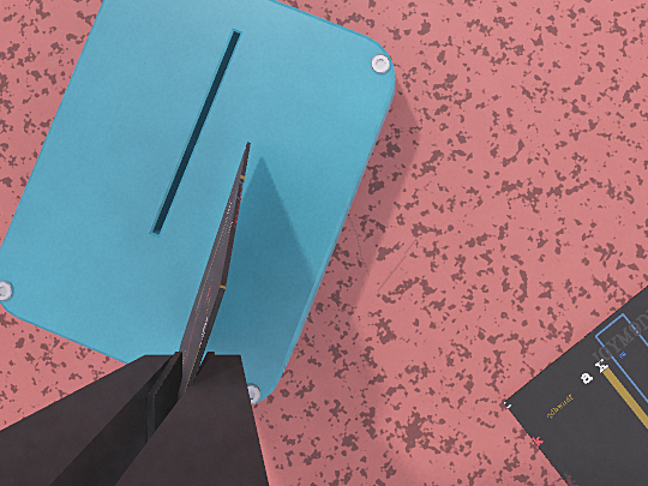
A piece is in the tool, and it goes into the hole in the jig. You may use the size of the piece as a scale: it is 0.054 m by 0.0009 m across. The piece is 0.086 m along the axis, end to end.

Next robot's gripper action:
Swing the piece's back end 7 deg left and 14 deg up in the image, pivoting on its leading end. Roll it 3 deg clockwise, as seen from its back end. Shift the piece 6 mm left and 27 mm up in the image. Then push it straight in.
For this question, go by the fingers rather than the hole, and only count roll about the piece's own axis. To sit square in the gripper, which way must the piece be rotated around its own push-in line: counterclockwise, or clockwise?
It must be rotated counterclockwise, by 19 degrees.
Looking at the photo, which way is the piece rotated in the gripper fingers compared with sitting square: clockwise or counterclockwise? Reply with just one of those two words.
clockwise
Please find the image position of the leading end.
(215, 243)
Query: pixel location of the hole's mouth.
(196, 132)
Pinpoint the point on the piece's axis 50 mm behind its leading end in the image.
(194, 338)
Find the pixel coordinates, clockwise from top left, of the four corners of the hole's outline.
(232, 32), (239, 35), (159, 233), (152, 230)
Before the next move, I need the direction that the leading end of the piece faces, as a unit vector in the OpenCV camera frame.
[-0.08, -0.16, 0.98]
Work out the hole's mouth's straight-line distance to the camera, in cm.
24.0 cm
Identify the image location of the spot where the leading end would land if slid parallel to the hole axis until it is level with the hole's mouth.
(219, 241)
